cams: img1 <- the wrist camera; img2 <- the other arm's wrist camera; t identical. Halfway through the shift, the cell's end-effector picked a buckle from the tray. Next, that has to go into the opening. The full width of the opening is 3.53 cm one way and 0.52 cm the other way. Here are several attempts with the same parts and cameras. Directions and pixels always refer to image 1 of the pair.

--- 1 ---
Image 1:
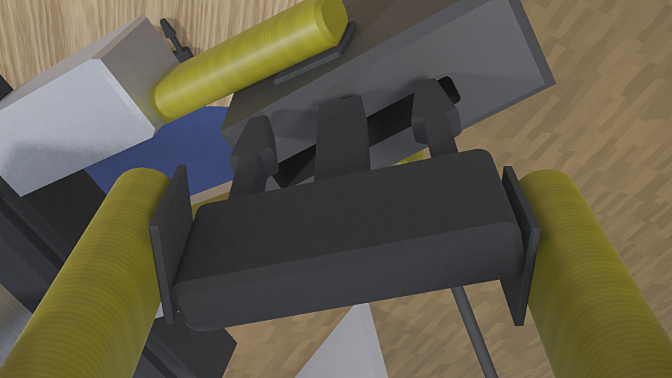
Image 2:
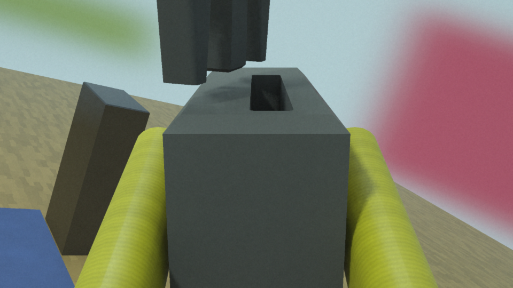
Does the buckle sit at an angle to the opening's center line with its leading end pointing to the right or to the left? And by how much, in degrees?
0°
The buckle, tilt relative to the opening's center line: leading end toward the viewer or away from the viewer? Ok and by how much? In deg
2° toward
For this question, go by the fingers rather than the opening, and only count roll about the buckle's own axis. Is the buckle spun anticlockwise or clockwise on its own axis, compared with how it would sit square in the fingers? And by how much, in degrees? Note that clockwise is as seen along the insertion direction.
13° anticlockwise
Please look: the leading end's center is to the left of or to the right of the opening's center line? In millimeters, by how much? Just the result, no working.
2.9 mm left
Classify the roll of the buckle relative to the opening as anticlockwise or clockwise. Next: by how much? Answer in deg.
16° clockwise
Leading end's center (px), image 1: (343, 111)
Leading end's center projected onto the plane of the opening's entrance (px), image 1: (343, 104)
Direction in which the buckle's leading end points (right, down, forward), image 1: [0.01, -0.54, 0.84]

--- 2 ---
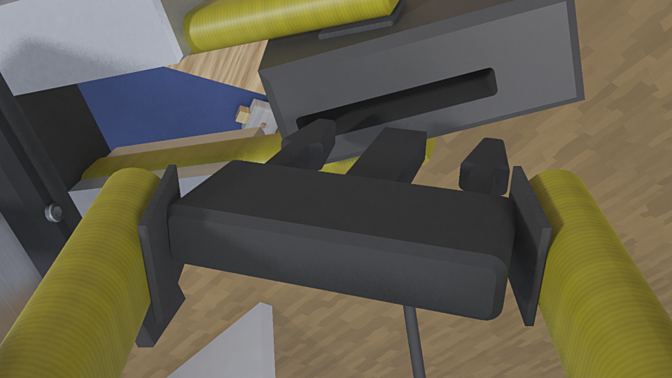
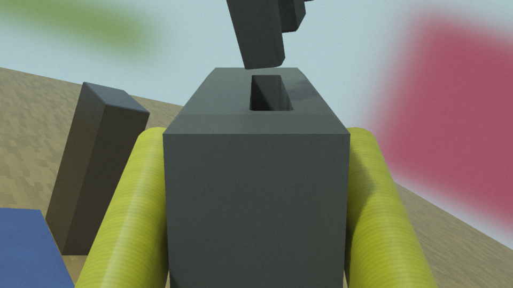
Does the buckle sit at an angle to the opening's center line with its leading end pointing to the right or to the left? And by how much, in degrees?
16° right
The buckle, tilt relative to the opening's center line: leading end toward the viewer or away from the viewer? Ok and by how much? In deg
10° away
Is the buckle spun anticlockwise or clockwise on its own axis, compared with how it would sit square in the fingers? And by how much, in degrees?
1° clockwise
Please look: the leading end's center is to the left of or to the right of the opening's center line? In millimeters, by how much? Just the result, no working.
0.7 mm right
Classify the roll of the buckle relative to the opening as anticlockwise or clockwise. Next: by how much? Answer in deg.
16° clockwise
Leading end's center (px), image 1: (405, 142)
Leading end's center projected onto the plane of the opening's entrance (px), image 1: (401, 119)
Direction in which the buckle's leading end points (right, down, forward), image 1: [0.31, -0.37, 0.88]

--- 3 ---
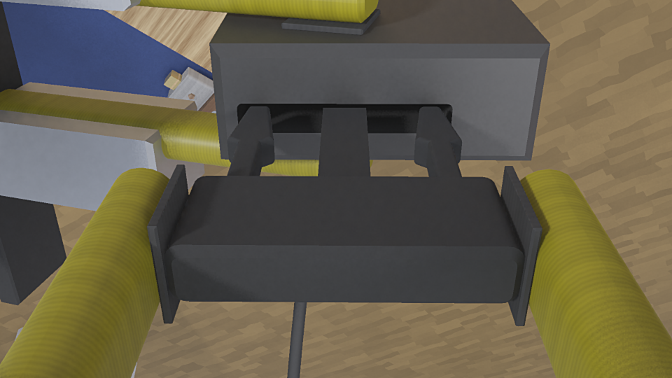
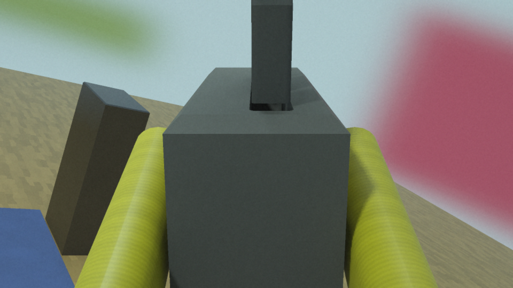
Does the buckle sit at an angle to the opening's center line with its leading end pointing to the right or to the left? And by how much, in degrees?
0°
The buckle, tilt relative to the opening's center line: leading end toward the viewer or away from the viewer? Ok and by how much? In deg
0°
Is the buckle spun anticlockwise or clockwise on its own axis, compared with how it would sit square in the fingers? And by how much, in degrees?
0°
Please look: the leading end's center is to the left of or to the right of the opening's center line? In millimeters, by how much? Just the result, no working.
0.0 mm
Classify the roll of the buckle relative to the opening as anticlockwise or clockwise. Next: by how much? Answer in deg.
0°
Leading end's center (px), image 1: (344, 119)
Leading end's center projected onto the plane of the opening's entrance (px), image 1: (344, 118)
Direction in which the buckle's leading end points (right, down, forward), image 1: [0.01, -0.50, 0.87]

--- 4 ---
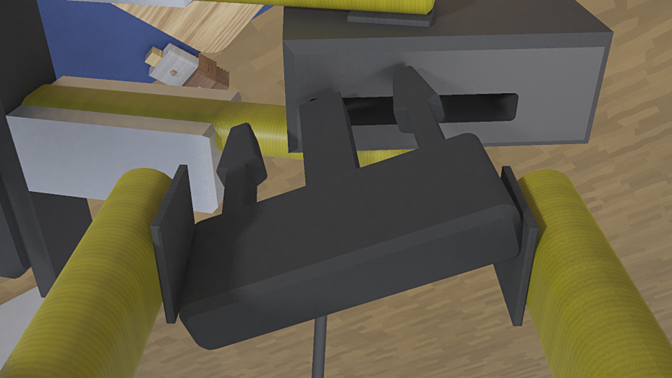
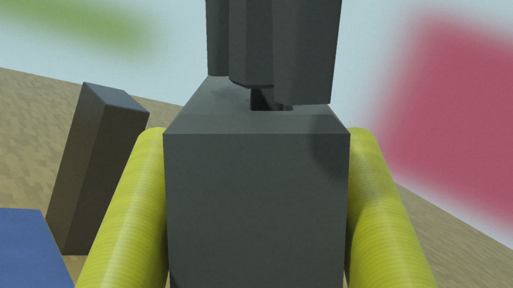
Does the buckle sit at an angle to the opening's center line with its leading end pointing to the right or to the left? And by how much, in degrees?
1° left
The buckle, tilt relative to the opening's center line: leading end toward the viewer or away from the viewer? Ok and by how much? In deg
1° toward
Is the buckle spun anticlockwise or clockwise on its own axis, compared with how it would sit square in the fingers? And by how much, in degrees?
19° anticlockwise
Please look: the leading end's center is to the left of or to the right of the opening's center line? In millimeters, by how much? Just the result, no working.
14.4 mm left
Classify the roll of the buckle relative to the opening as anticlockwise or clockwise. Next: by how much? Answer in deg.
18° anticlockwise
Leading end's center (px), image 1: (323, 109)
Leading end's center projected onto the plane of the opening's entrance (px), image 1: (323, 102)
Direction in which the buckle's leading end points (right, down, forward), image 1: [-0.09, -0.55, 0.83]
